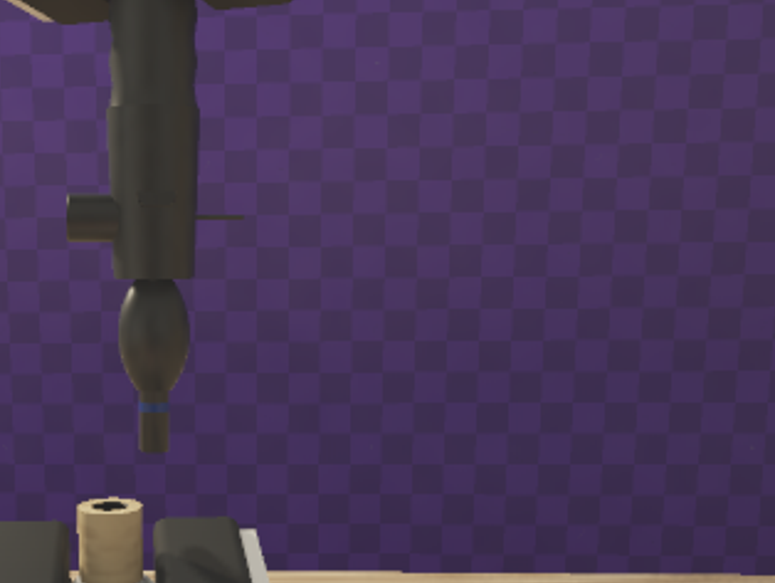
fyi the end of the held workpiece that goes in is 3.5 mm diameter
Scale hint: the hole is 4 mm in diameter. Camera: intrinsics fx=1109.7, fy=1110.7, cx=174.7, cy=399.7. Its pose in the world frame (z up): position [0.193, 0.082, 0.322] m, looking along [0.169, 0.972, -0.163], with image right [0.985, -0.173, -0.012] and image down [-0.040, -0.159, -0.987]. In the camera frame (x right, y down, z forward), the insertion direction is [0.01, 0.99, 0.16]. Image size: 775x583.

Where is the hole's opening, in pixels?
(109, 506)
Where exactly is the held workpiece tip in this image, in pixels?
(154, 450)
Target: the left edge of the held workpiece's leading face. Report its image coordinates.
(139, 450)
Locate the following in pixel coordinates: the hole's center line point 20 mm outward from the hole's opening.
(105, 329)
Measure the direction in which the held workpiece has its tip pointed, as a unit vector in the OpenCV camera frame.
[0.00, 0.99, 0.16]
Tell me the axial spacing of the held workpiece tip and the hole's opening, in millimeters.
4.8
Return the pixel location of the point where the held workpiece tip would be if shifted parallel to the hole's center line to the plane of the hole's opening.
(155, 489)
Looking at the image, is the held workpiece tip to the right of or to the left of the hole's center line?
Right
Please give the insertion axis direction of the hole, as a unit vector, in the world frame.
[0.00, -0.01, -1.00]
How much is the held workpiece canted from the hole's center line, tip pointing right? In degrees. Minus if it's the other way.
-0.8
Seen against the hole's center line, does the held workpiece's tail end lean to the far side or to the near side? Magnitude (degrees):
0.1 degrees to the near side
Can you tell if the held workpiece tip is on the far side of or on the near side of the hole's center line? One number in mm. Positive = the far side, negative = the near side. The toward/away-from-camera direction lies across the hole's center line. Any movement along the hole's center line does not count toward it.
7.3
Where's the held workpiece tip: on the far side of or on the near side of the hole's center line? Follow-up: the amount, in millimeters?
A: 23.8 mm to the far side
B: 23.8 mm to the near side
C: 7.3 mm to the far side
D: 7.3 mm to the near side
C
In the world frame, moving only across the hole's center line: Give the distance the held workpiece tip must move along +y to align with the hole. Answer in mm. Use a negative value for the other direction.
-6.5
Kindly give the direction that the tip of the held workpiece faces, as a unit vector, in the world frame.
[-0.01, 0.00, -1.00]
